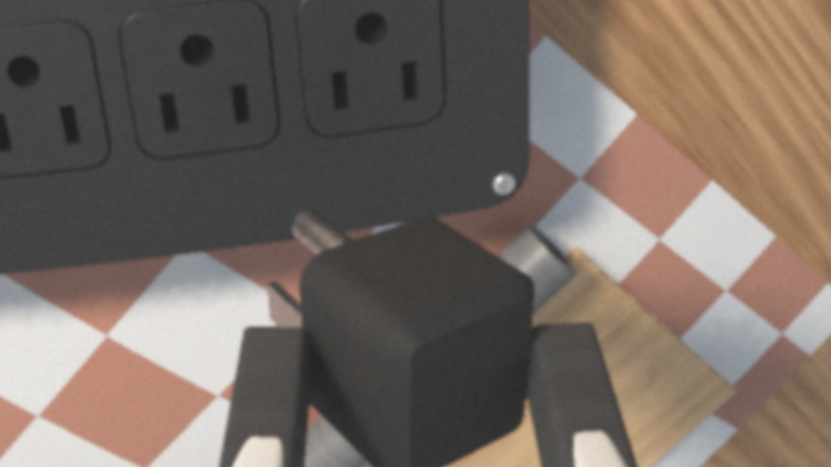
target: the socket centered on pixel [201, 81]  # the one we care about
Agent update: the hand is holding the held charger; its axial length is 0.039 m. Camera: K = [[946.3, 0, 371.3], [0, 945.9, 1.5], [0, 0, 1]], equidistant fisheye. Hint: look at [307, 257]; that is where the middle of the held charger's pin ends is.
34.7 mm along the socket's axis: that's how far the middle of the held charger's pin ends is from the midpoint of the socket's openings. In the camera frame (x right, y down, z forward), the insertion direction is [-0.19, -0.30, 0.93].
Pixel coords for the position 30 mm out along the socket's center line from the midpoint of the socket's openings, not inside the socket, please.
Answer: [207, 159]
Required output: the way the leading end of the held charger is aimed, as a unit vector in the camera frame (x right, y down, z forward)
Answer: [-0.55, -0.21, 0.81]
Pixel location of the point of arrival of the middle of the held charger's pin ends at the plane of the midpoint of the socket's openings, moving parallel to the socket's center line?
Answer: [281, 154]
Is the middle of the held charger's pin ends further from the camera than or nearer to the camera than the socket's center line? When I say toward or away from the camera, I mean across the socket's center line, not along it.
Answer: Further
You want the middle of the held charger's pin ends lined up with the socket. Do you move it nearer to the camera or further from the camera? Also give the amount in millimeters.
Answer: 16.6 mm nearer
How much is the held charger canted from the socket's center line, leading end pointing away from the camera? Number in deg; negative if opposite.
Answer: 0.5
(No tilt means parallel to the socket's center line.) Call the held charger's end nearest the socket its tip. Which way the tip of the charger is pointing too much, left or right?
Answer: It points too much to the left.
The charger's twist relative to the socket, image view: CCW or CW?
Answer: CW
